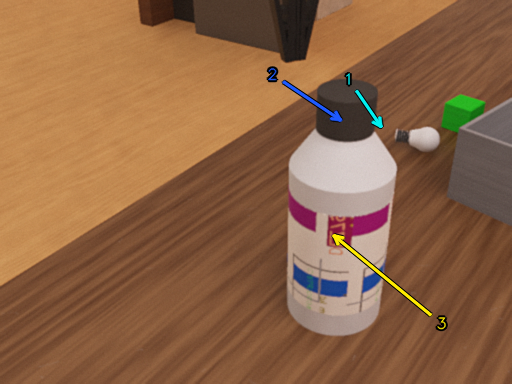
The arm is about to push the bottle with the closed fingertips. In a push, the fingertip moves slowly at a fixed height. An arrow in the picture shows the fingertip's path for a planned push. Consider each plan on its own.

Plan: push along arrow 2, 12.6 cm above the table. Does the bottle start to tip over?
Yes.

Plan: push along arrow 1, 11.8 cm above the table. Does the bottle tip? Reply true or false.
true
